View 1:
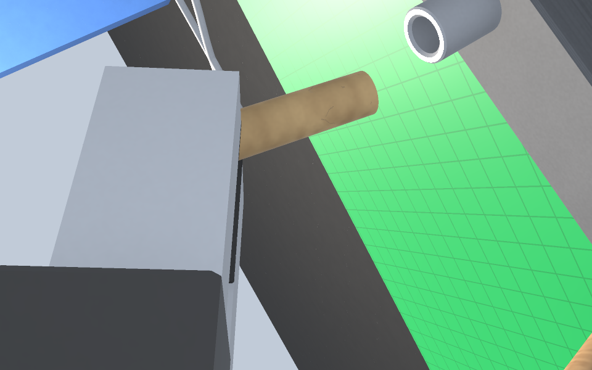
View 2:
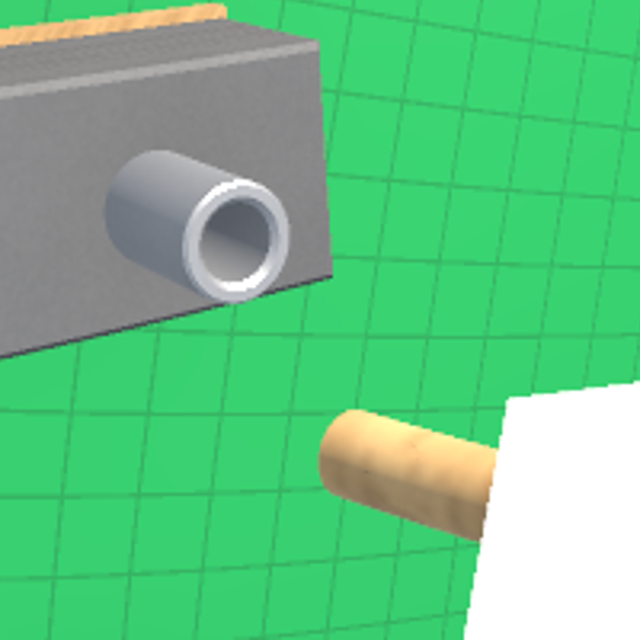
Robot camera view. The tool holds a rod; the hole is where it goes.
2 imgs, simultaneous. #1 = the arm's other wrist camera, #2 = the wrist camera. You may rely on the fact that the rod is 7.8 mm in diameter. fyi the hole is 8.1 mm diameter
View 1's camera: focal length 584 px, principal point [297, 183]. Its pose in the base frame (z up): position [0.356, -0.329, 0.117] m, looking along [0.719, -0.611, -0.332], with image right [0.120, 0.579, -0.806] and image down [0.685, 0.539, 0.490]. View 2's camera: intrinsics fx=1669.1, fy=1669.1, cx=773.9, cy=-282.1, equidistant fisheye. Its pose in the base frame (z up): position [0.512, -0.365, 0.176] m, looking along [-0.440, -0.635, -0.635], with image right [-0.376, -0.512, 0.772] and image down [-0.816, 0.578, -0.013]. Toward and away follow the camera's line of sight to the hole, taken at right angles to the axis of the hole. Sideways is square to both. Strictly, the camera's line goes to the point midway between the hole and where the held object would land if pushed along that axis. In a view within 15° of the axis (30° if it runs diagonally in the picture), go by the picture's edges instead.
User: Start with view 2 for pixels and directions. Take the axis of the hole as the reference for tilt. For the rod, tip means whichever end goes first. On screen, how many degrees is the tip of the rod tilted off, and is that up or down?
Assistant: 7°, down

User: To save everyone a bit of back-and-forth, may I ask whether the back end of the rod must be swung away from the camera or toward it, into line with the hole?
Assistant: Toward
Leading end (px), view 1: [366, 92]
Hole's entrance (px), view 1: [423, 36]
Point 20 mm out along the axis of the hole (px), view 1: [347, 78]
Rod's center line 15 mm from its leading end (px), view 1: [288, 118]
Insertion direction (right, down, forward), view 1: [0.81, -0.49, 0.33]
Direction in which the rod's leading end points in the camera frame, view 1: [0.90, -0.33, 0.30]
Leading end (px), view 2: [350, 453]
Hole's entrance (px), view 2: [239, 244]
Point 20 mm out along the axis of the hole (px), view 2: [363, 294]
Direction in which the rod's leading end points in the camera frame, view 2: [-0.88, 0.02, 0.48]
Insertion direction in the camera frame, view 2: [-0.77, 0.01, 0.63]
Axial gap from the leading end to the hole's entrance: 25.2 mm
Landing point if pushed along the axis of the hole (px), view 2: [194, 371]
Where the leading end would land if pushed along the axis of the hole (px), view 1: [469, 33]
